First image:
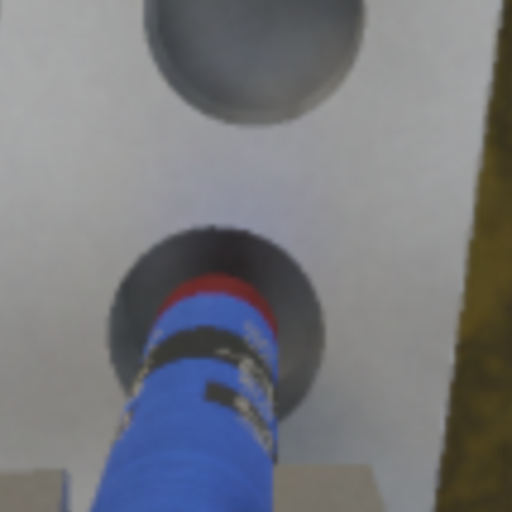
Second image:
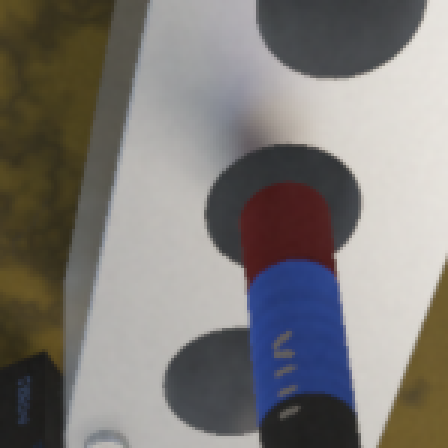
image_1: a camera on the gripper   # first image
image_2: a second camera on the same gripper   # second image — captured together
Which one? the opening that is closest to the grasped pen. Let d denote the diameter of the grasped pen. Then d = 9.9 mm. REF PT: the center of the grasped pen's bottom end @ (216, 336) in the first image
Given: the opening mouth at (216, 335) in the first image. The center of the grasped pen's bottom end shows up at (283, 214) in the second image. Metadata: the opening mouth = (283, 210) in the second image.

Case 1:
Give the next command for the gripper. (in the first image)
It's lined up and straight, so slide it straight in.
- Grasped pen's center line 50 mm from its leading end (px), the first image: (199, 432)
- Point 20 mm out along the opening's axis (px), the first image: (210, 368)
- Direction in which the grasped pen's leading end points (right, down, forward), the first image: [0.00, -0.21, 0.98]
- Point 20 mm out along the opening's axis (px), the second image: (296, 329)
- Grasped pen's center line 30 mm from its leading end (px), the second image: (304, 399)
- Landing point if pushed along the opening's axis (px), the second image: (283, 210)
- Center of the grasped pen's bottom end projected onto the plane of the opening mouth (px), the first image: (216, 335)
